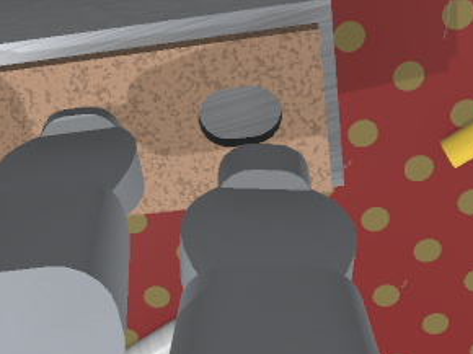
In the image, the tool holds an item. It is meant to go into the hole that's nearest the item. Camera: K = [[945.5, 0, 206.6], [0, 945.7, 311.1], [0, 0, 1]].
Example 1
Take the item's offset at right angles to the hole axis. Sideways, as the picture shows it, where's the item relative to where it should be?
Too far right
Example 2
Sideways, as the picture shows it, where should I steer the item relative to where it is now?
Further left
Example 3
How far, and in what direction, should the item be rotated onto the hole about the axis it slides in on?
9.6 degrees counterclockwise
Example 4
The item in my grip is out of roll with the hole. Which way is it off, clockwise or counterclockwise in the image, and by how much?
Clockwise, by 9.6°.
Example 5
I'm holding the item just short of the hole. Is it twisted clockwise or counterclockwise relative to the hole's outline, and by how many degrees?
Clockwise, 9.6 degrees.
